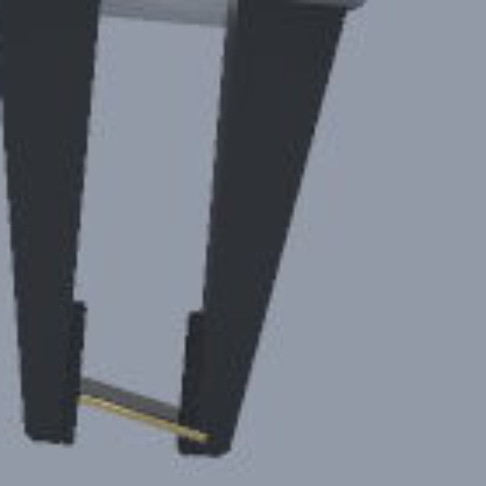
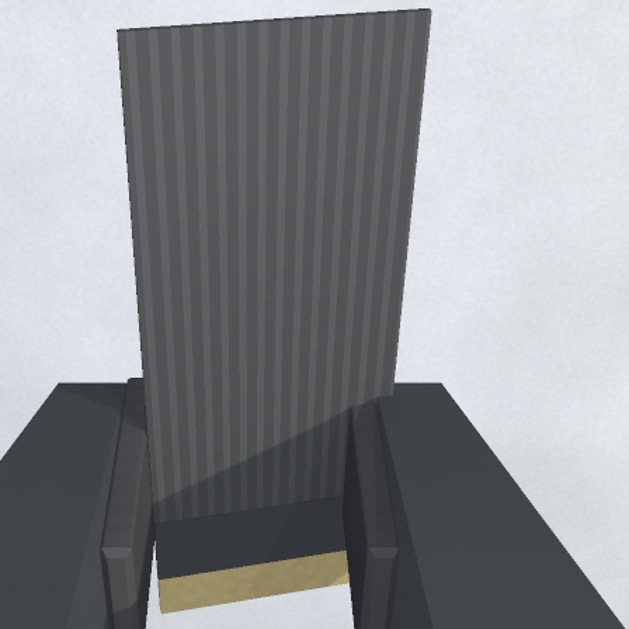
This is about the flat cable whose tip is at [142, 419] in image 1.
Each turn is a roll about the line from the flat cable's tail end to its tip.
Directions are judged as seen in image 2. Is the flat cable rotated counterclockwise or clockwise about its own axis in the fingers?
counterclockwise
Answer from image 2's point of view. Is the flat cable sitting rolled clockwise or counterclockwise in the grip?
counterclockwise
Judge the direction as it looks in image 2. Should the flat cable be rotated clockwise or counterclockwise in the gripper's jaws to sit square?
clockwise
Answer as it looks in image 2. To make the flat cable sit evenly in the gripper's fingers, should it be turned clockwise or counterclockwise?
clockwise
